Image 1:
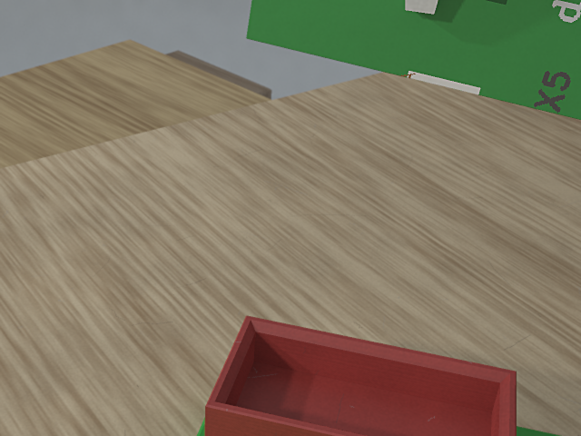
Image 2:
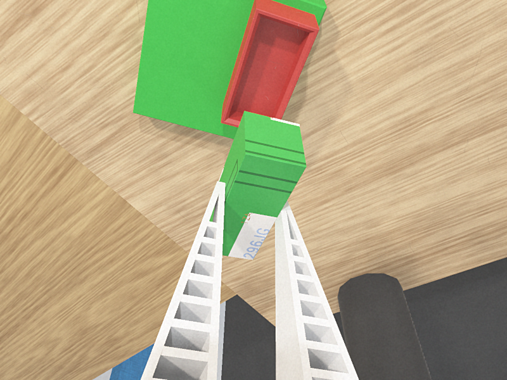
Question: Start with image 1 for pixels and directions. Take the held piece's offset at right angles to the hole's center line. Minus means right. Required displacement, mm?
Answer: -1 mm
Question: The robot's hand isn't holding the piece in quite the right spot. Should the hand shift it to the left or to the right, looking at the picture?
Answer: It should shift it to the right.
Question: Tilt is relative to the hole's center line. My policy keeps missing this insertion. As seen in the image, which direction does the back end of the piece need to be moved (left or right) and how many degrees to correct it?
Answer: Left, 5.2 degrees
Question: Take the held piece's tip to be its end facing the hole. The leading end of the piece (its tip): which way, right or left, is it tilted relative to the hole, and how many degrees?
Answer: Left, 5.2°
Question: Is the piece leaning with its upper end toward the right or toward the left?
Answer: Its upper end is leaning toward the right.
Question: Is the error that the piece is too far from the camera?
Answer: No
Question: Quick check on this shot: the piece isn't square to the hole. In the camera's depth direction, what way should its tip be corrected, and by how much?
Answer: Away from the camera, 3.3°
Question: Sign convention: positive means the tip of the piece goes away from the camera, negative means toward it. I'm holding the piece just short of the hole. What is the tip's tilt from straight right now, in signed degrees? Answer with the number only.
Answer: -3.3
